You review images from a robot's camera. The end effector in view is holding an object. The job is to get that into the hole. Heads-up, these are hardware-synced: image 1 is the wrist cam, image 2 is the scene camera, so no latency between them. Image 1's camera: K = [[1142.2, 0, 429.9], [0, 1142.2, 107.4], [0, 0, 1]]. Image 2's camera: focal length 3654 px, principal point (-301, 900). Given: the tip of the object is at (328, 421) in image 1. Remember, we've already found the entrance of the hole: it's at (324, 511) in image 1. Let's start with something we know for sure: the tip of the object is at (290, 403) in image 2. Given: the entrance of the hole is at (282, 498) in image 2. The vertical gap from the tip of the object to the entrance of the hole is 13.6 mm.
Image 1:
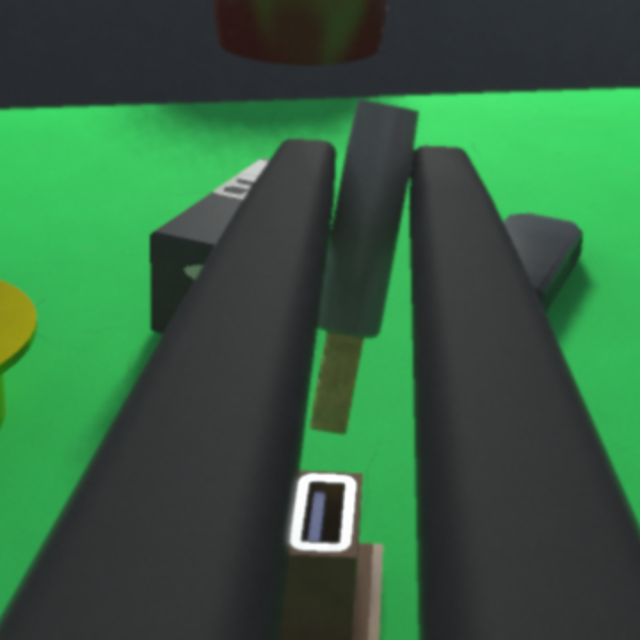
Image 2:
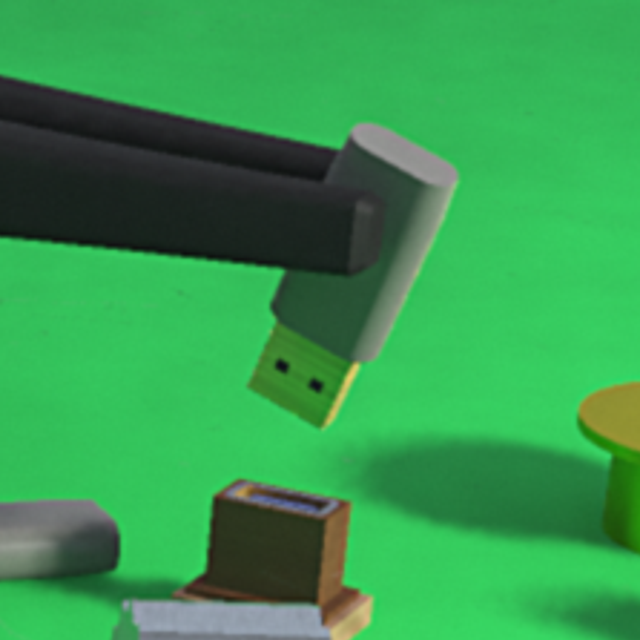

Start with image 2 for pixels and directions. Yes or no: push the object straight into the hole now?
No. Swing the object's tail end 16.3° left and 14.5° farther from the camera, pivoting on its lower end. Then push it straight in.
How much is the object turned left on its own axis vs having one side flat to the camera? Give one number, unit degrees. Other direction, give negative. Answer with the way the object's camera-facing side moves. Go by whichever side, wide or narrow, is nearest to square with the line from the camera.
11.7
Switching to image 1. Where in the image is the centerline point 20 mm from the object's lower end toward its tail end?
(358, 263)
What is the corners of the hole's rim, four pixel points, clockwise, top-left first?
(308, 479), (347, 481), (341, 545), (298, 543)
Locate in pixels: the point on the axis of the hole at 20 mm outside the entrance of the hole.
(329, 375)
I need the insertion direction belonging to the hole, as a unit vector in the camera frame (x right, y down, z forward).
[-0.06, 0.95, 0.31]
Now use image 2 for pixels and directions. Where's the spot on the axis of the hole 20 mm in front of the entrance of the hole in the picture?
(296, 358)
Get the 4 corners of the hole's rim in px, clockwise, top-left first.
(231, 495), (246, 484), (332, 502), (318, 513)
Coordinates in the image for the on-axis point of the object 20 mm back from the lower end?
(345, 282)
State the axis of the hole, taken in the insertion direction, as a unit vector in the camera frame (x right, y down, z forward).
[-0.03, 0.90, 0.43]
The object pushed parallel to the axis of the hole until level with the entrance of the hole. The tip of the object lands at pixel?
(280, 498)
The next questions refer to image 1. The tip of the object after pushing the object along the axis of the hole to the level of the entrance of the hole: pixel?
(324, 512)
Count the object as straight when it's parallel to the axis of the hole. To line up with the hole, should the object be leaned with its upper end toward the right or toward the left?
Its upper end should be leaned toward the left.
